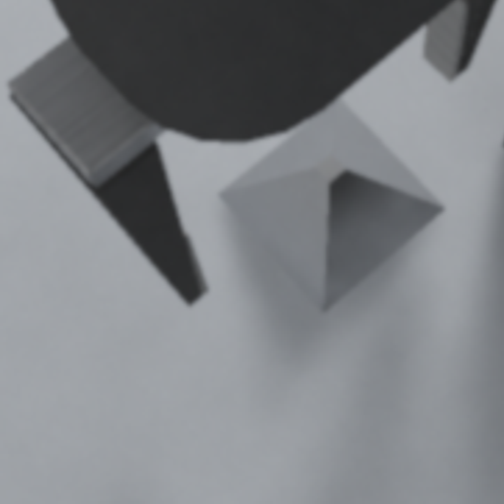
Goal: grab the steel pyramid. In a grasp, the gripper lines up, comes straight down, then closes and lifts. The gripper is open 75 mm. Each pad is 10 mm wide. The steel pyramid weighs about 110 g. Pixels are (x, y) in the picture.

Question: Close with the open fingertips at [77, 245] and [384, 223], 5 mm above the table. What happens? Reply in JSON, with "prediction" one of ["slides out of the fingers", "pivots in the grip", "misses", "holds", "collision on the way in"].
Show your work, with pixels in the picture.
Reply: Way in: a finger hits the steel pyramid at [385, 196].
Answer: {"prediction": "collision on the way in"}
